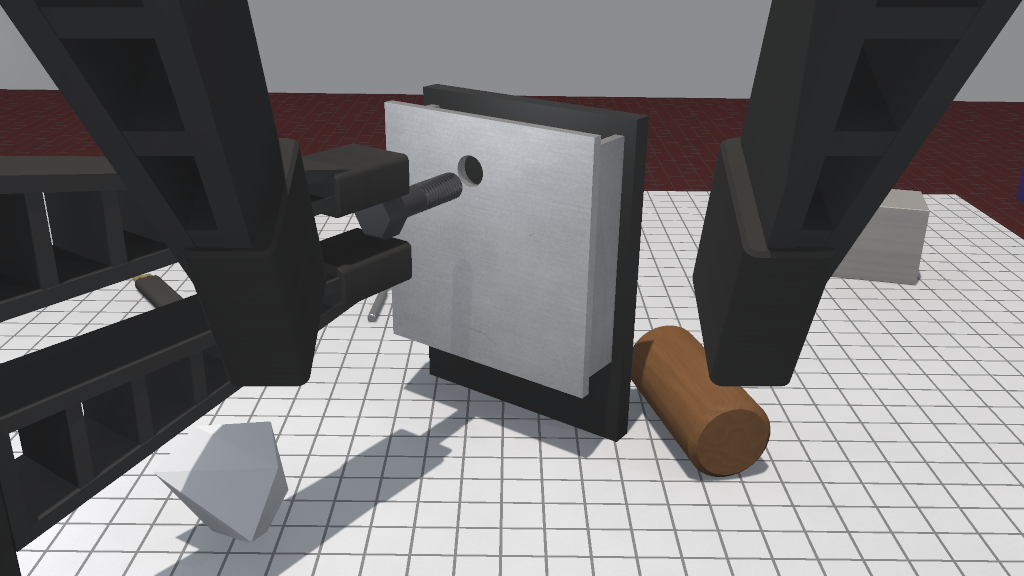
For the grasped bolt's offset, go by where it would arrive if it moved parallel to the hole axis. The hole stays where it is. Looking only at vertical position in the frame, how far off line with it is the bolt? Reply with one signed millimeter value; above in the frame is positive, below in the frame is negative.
-2.1 mm

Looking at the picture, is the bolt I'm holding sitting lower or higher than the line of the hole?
lower

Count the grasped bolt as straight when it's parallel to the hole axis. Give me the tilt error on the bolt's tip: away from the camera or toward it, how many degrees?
Away from the camera, 2°

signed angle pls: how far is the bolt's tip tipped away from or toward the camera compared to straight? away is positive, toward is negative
+2°

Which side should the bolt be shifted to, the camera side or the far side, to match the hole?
The camera side, 2.0 mm.
